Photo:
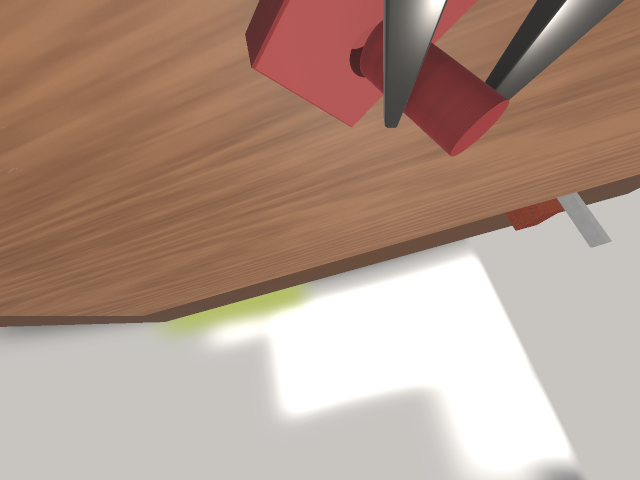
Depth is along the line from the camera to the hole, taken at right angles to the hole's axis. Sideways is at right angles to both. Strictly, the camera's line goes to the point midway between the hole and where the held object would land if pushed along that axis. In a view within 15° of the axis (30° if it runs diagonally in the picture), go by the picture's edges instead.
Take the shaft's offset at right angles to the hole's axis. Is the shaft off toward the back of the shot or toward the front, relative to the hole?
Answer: Toward the front
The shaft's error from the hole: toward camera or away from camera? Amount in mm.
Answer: Toward camera, 5 mm.
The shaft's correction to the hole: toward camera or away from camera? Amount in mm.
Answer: Away from camera, 5 mm.
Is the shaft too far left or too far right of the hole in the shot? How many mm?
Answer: Right, 2 mm
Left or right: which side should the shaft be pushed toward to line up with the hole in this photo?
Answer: left
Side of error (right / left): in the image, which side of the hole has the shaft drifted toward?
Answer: Right
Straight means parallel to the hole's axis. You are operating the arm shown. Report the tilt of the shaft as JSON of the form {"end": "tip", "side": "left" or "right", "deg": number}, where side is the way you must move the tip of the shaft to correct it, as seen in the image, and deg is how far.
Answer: {"end": "tip", "side": "right", "deg": 17}
